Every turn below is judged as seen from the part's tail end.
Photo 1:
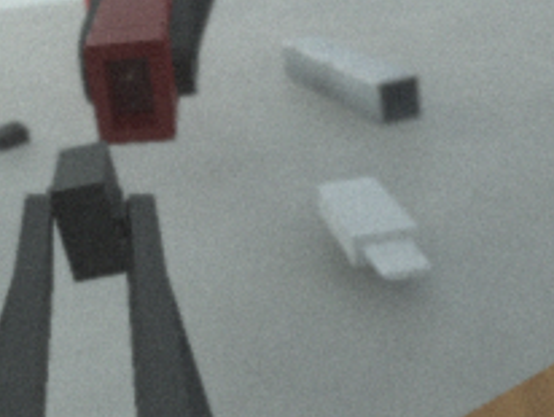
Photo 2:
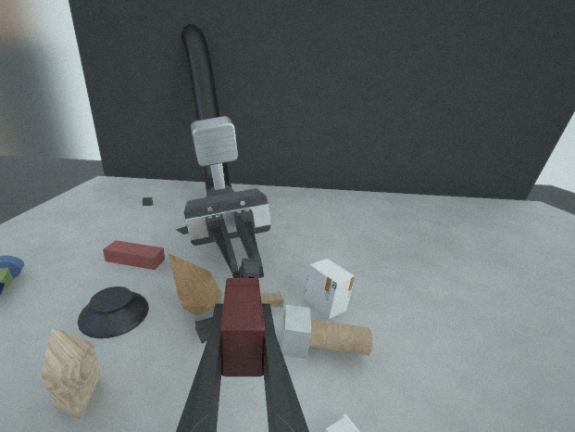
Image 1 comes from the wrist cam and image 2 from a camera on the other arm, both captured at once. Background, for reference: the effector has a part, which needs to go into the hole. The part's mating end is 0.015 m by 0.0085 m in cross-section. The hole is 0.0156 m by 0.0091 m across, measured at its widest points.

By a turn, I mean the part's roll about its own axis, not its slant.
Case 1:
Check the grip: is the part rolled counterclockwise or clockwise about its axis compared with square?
counterclockwise
